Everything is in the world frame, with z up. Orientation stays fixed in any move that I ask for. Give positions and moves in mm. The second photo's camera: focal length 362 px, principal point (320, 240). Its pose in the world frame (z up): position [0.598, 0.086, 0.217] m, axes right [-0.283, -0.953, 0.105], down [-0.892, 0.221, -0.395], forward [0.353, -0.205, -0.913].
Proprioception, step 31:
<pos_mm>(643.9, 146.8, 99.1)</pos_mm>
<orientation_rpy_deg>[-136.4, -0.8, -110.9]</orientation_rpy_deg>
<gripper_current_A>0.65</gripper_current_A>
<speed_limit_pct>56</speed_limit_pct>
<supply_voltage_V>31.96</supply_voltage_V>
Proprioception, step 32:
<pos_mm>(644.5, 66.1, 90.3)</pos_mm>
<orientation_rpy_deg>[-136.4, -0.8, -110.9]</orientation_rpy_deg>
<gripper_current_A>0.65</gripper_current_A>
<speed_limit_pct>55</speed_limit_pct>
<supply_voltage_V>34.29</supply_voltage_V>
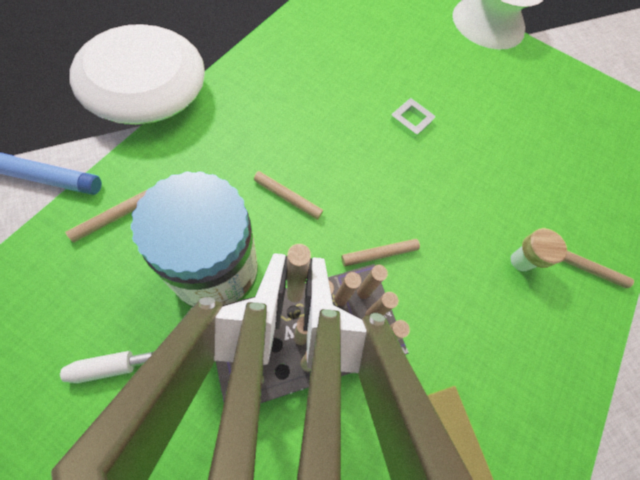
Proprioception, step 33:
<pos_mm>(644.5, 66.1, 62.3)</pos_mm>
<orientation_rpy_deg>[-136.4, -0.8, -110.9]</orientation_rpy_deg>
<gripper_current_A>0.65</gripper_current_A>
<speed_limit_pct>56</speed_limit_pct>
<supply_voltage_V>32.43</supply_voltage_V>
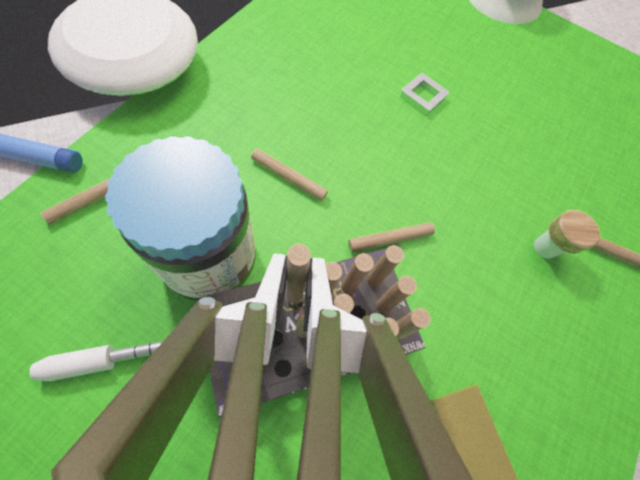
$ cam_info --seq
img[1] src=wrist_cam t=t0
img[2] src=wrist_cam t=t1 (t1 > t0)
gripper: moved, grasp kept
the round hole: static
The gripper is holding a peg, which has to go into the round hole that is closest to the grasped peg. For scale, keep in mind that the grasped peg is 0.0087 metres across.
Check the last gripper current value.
0.65 A
